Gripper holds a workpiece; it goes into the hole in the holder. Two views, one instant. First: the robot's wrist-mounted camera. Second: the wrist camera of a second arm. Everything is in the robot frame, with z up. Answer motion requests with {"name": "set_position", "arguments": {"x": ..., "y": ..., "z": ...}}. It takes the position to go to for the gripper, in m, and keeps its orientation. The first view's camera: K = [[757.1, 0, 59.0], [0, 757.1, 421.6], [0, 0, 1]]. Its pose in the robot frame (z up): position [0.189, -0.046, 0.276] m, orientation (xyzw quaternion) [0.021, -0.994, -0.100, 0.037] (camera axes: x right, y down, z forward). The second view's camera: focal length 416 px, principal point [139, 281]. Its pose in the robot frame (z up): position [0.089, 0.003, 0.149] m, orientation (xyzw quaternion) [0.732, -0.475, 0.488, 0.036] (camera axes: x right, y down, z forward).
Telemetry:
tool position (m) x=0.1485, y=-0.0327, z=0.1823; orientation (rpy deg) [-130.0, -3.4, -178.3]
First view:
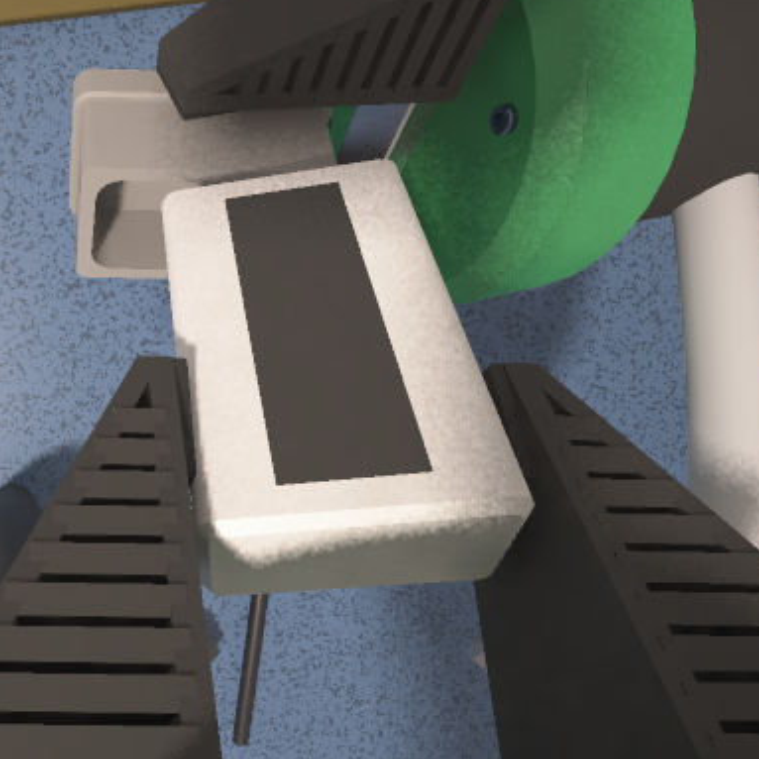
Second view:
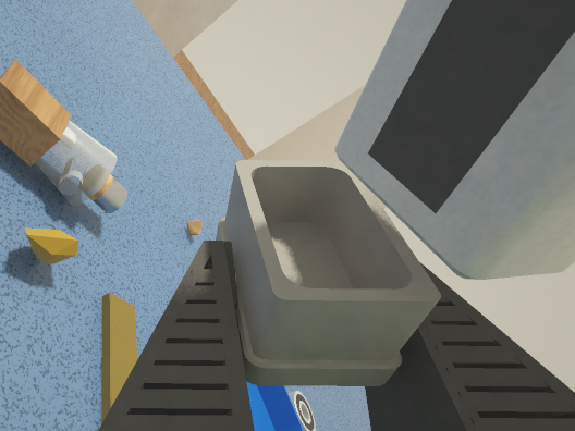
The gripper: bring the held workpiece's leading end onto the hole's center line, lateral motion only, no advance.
{"name": "set_position", "arguments": {"x": 0.1567, "y": -0.0245, "z": 0.1728}}
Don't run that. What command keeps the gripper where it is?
{"name": "set_position", "arguments": {"x": 0.1485, "y": -0.0327, "z": 0.1823}}
